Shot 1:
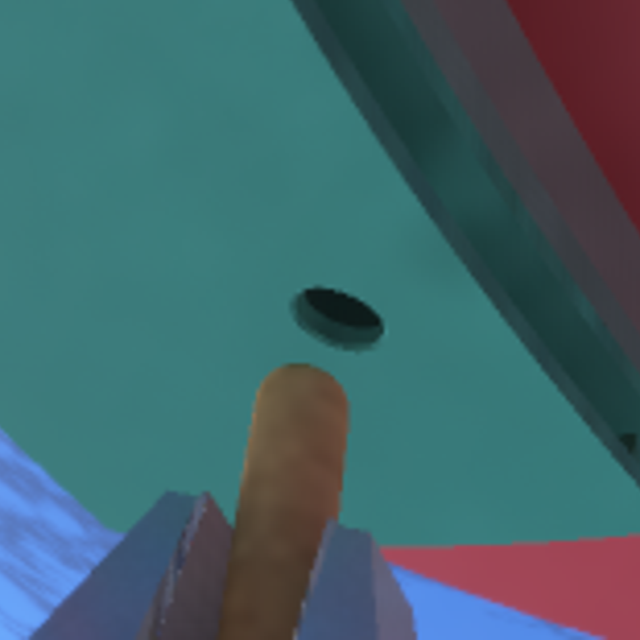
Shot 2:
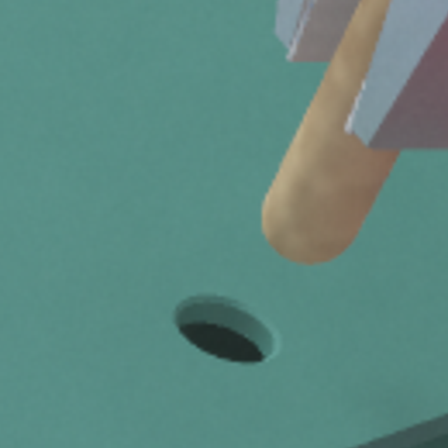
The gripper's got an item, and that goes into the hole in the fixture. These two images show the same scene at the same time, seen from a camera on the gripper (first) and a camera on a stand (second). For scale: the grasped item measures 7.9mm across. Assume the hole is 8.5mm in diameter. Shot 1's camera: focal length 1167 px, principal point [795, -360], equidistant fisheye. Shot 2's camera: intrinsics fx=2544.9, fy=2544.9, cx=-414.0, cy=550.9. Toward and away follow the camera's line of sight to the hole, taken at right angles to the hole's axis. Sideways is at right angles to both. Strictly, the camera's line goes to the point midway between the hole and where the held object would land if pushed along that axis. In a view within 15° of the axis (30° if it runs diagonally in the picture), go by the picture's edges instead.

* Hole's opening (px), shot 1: [337, 320]
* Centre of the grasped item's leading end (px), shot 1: [308, 371]
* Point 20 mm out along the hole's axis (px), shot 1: [276, 497]
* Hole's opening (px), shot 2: [227, 328]
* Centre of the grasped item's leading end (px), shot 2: [294, 250]
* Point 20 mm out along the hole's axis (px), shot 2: [309, 129]
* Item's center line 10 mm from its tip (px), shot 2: [339, 160]
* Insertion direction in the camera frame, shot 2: [-0.16, 0.73, 0.66]
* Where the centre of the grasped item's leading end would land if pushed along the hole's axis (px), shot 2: [260, 330]
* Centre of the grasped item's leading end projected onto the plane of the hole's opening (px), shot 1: [334, 301]
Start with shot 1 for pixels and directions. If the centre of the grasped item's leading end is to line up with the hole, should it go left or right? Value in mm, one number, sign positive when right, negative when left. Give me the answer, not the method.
1
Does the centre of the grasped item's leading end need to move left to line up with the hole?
No
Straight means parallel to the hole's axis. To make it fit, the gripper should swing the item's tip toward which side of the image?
Right
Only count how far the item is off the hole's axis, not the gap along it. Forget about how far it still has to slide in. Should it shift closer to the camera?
No
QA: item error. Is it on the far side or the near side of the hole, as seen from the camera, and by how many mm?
Near side, 3 mm
